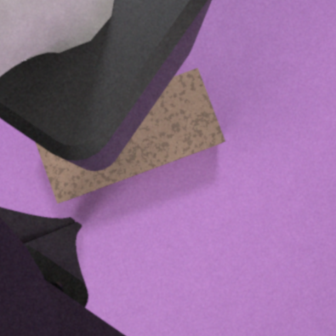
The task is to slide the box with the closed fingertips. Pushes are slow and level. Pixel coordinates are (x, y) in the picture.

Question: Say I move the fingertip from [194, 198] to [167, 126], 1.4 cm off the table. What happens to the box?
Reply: It slides, and turns counterclockwise by about 25° (seen from above).
